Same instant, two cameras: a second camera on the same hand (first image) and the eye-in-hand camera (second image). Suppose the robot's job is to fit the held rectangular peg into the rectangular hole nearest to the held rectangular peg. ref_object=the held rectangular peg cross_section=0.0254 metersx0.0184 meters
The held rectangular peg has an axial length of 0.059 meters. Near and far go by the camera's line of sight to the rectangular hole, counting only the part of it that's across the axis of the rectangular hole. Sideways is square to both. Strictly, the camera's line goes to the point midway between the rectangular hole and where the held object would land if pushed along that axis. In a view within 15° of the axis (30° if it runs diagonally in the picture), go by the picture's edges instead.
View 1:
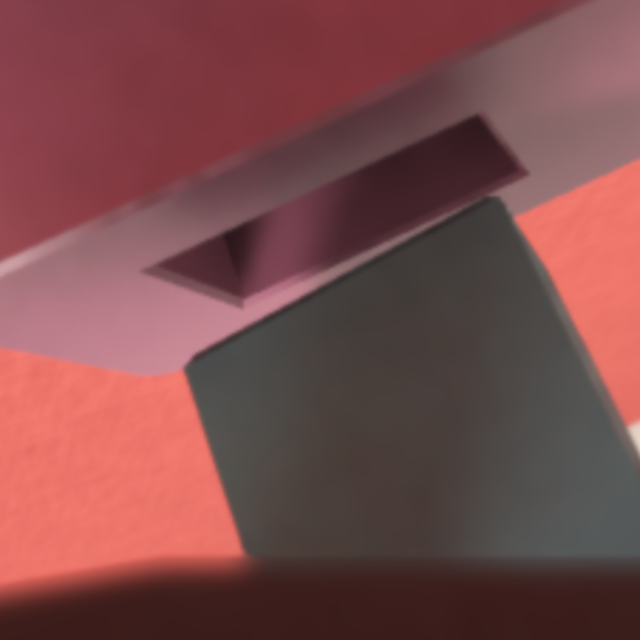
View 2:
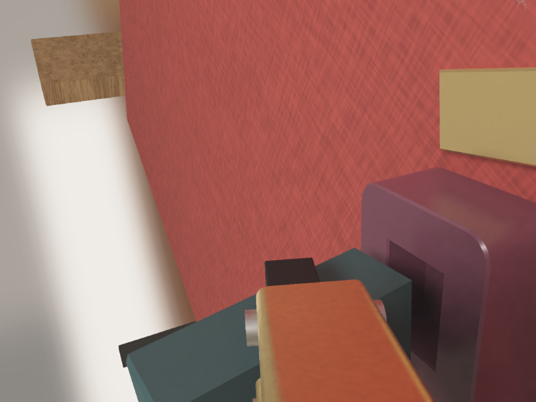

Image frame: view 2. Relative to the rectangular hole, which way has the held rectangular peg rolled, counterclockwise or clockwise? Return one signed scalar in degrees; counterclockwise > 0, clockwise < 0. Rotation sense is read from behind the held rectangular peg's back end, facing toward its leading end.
-1
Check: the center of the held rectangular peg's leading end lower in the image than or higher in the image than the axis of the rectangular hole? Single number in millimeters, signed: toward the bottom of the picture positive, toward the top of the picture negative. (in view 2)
-1.5
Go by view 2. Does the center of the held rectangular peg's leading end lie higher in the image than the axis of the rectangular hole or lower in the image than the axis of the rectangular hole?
Higher
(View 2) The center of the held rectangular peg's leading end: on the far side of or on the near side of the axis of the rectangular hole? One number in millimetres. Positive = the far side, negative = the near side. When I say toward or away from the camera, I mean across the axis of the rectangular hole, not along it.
0.5
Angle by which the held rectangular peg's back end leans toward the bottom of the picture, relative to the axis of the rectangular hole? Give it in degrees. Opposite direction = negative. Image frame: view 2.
8
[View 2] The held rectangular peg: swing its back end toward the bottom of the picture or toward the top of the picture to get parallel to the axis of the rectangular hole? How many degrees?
8° up
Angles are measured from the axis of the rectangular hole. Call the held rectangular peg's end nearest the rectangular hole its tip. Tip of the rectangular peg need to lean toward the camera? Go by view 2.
Yes
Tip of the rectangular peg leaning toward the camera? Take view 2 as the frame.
No
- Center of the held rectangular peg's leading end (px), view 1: (376, 304)
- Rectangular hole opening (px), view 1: (352, 218)
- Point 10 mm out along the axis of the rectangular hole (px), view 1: (396, 338)
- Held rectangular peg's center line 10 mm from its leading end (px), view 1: (426, 422)
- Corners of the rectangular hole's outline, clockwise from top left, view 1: (149, 269), (478, 116), (523, 176), (246, 305)
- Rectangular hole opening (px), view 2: (410, 303)
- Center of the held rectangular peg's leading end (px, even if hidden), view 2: (384, 305)
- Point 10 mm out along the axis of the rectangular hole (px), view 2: (376, 315)
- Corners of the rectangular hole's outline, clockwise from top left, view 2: (387, 240), (442, 275), (434, 368), (384, 325)
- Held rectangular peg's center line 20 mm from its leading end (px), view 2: (319, 342)
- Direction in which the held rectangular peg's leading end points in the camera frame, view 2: [0.84, -0.32, 0.44]
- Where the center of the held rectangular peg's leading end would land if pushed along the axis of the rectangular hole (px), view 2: (406, 297)
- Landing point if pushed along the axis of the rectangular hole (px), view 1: (348, 226)
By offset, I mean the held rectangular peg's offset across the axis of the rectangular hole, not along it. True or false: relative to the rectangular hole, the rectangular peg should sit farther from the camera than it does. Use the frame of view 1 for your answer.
False
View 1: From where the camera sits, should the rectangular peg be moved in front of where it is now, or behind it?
in front
